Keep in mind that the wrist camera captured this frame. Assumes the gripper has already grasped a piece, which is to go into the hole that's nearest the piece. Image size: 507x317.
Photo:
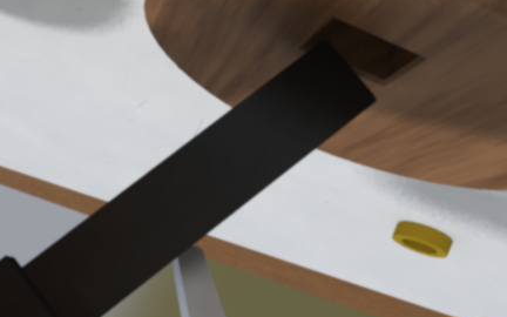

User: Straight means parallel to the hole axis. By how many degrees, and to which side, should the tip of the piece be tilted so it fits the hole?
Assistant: 26° to the left
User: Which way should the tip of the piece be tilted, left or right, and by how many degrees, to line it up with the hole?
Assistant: Left, 26 degrees
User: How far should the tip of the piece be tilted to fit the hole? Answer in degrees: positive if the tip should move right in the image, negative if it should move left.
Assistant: -26°
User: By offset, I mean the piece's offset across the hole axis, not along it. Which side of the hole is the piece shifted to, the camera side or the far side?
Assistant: The far side, 6 mm.
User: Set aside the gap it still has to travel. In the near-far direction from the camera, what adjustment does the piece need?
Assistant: Move it nearer the camera.
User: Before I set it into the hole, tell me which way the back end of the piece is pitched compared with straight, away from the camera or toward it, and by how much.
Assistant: Toward the camera by 11°
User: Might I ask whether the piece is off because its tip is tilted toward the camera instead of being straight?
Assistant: No
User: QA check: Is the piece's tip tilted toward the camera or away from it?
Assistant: The tip is tilted 11° away from the camera.
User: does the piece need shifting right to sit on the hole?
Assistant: yes
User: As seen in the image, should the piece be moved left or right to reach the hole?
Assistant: Right
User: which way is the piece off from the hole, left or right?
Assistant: left
